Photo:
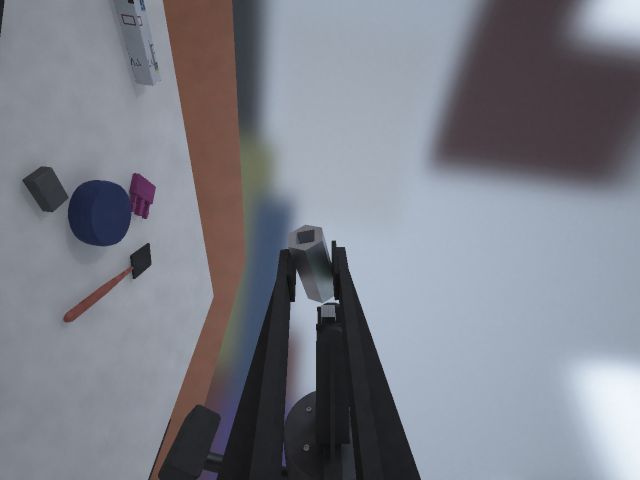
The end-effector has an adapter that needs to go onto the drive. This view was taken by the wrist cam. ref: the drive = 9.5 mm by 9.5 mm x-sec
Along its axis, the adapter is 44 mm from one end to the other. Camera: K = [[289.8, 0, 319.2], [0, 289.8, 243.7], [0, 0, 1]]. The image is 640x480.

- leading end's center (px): (322, 289)
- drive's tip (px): (328, 310)
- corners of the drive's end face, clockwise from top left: (321, 305), (335, 305), (335, 316), (320, 316)
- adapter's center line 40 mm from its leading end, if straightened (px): (320, 240)
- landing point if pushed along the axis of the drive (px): (323, 309)

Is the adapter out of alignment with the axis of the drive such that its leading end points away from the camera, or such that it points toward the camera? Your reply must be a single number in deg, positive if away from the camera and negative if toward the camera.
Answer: 1

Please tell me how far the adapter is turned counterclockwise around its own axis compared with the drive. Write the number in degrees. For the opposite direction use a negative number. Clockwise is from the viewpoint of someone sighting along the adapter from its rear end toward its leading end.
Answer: 3
